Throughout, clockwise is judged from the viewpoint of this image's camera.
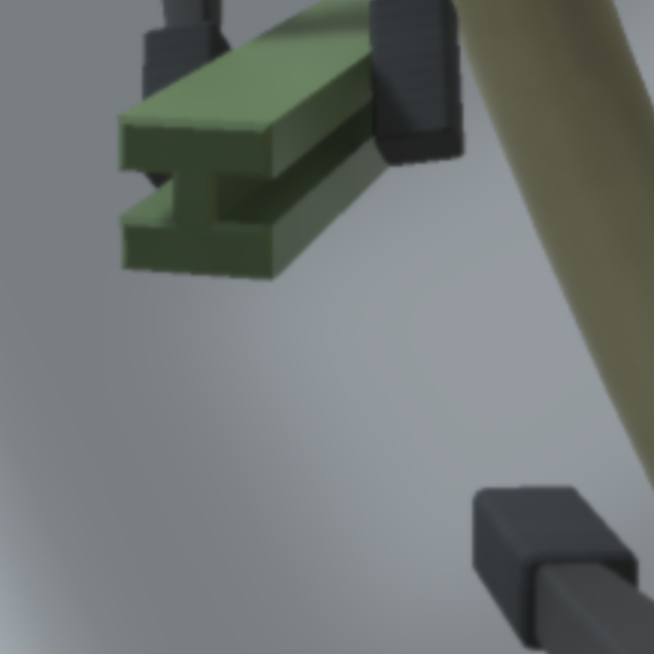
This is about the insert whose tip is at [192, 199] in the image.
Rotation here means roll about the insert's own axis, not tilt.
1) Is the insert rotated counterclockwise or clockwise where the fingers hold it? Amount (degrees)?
clockwise, 9°
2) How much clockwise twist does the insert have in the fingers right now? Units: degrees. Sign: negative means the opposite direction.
9
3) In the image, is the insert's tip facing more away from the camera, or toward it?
toward
